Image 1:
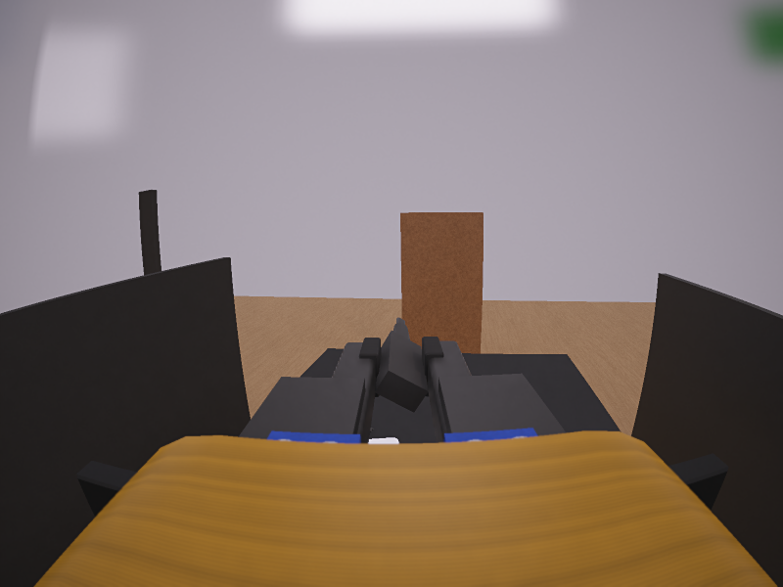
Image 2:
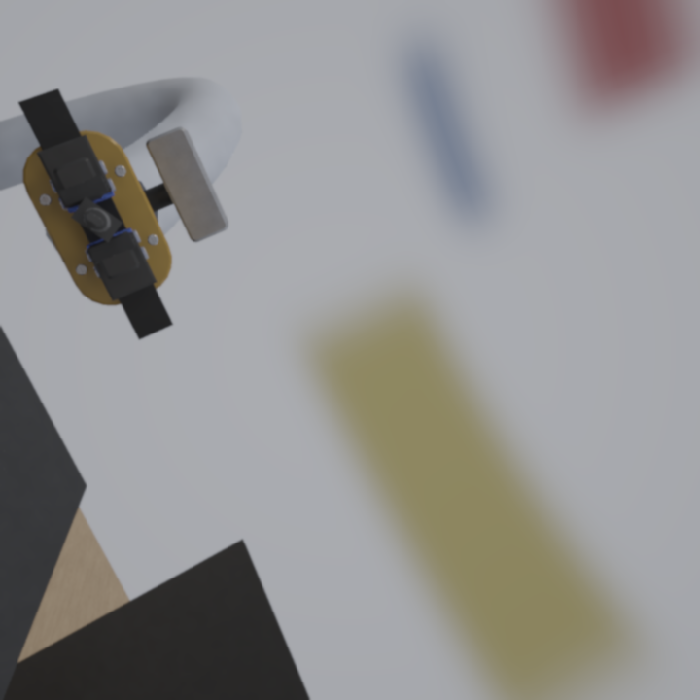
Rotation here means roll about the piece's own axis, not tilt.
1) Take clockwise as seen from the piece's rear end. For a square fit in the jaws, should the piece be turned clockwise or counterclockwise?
Counterclockwise

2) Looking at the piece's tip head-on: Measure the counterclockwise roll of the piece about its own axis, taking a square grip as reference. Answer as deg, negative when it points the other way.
31

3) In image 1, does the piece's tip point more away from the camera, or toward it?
Away
